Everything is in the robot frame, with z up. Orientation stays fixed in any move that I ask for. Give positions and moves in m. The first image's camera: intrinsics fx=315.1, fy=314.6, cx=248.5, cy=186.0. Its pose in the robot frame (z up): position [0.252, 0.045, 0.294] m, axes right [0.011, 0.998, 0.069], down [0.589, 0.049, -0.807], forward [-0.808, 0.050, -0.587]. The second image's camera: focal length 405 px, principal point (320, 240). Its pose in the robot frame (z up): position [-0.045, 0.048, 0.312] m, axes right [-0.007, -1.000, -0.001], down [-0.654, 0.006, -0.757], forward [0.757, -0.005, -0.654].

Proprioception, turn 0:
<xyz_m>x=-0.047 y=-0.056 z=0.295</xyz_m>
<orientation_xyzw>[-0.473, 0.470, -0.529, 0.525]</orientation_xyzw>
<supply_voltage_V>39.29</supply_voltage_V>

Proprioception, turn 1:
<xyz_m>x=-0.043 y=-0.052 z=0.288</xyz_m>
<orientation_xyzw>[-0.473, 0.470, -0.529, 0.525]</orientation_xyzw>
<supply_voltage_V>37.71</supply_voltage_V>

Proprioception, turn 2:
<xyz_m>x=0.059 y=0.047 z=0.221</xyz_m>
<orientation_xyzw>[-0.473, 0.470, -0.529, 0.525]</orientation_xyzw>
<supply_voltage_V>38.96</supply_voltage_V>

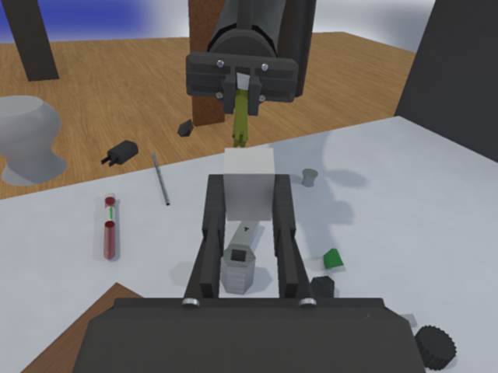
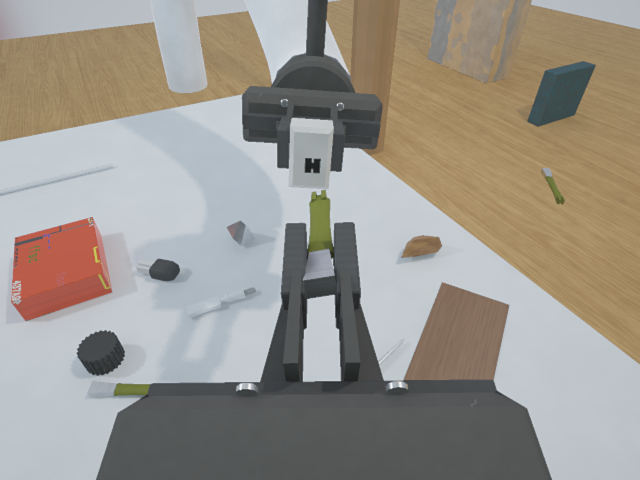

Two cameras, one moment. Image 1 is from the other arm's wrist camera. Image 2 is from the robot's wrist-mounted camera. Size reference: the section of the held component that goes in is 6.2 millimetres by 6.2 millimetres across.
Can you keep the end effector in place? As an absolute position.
x=0.059 y=0.047 z=0.221
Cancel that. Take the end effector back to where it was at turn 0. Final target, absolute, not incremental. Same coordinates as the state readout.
x=-0.047 y=-0.056 z=0.295
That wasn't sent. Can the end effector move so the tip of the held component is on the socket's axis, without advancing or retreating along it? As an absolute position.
x=0.060 y=0.050 z=0.225
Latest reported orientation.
[-0.473, 0.470, -0.529, 0.525]
